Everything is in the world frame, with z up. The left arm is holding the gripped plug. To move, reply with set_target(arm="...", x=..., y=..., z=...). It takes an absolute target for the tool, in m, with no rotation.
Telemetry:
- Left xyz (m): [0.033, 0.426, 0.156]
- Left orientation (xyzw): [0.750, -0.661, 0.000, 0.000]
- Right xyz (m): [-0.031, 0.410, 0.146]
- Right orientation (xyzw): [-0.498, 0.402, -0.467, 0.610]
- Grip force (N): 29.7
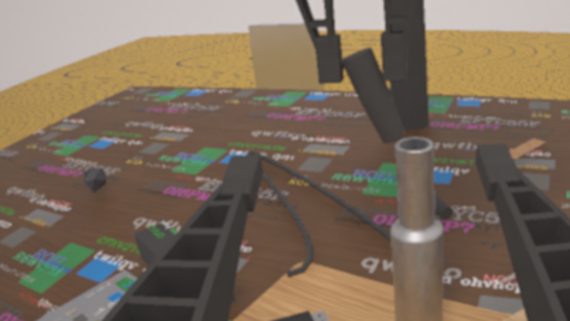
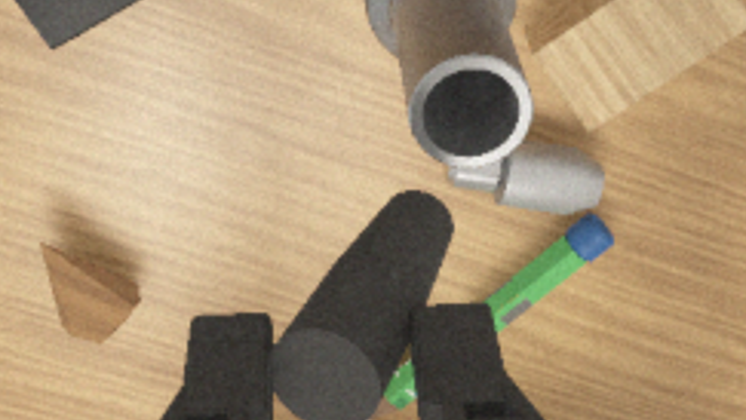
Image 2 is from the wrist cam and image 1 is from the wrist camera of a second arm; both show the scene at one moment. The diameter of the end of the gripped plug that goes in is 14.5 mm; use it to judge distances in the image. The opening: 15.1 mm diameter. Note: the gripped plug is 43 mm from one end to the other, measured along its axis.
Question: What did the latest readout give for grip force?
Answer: 29.7 N
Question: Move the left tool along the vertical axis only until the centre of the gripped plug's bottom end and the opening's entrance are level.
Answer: set_target(arm="left", x=0.033, y=0.426, z=0.146)
